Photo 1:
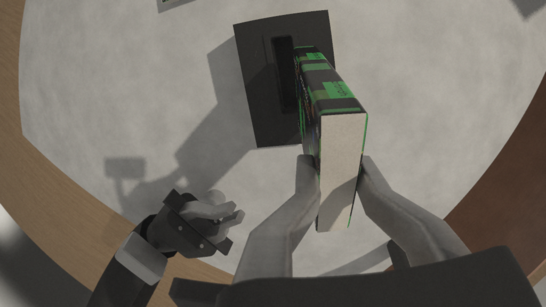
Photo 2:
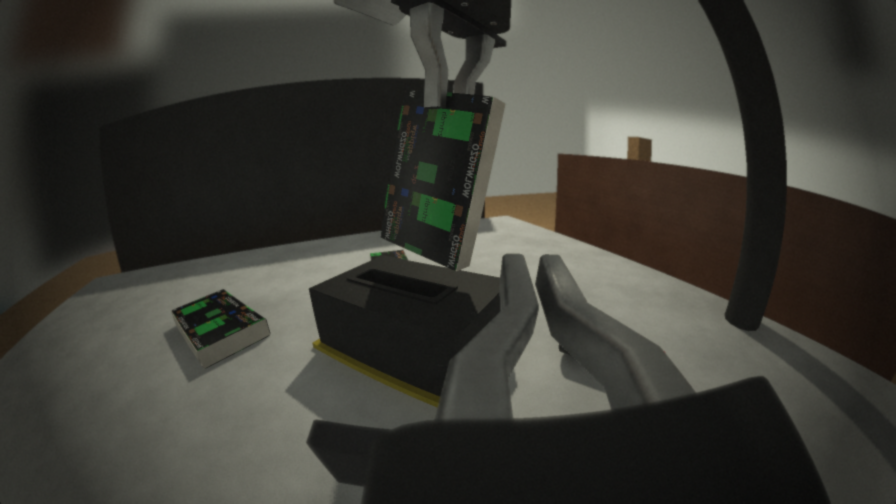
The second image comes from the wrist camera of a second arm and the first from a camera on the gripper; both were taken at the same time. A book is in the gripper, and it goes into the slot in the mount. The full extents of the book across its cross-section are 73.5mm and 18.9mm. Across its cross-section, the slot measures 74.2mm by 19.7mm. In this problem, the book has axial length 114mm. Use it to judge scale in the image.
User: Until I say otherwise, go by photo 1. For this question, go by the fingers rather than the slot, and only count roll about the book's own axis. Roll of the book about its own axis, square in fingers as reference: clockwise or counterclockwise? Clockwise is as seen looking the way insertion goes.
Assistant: Counterclockwise
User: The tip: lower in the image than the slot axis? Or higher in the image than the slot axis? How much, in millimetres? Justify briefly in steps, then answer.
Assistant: Tip at x=307, y=88, slot at x=286, y=75
Gap along the axis ≈ 20.0 mm
Pushed straight in, it lands at x=307, y=84
Its miss has a component of 7.7 px down in the image
Scale that way ≈ 1.05 px/mm
Offset = 7.7 / 1.05 = 7.3 mm
So: 7.3 mm lower
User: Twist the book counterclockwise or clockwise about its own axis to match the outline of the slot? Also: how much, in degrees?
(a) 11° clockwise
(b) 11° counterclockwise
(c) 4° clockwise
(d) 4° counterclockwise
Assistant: d
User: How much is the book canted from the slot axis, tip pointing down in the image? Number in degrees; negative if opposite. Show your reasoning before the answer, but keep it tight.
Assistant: Tip at x=307, y=88
50 mm back along its center line: x=316, y=116
If it were straight, that would be at x=307, y=103
The difference has a component of 12.7 px down in the image
At about 1.46 px/mm, that's 12.7 / 1.46 = 8.7 mm
Its rear end leans asin(8.7 / 50) = 10° that way, so its tip points up in the image
So: -10
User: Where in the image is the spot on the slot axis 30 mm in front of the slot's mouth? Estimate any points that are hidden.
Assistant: x=283, y=80
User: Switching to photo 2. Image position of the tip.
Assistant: x=422, y=250
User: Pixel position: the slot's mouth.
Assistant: x=398, y=281
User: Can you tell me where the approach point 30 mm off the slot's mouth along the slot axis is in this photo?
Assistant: x=395, y=242
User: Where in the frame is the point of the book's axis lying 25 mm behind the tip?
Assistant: x=428, y=218
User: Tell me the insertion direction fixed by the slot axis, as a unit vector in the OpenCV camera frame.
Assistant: [0.03, 0.95, 0.31]
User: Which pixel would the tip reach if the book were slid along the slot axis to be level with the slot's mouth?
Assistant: x=423, y=275
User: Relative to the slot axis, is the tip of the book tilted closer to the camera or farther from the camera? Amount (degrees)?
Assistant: 2° farther
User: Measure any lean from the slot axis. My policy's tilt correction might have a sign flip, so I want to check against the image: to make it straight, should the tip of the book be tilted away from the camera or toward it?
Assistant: The tip should be tilted toward the camera.
